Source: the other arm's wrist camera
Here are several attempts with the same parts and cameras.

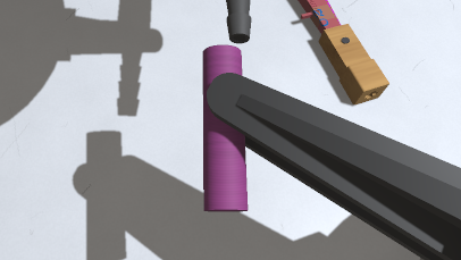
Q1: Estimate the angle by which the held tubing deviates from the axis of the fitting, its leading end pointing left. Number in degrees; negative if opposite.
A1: 1

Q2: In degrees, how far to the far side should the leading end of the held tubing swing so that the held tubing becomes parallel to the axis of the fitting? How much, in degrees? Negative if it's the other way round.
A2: 9

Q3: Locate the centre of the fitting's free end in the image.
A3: x=239, y=38

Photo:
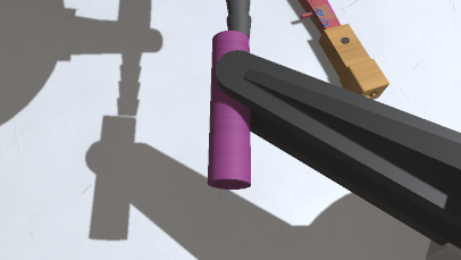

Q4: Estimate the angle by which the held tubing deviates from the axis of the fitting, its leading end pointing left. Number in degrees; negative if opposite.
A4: -2

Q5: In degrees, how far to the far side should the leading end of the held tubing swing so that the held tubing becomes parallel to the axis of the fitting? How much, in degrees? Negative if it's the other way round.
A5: 1

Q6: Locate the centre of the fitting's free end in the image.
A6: x=239, y=38
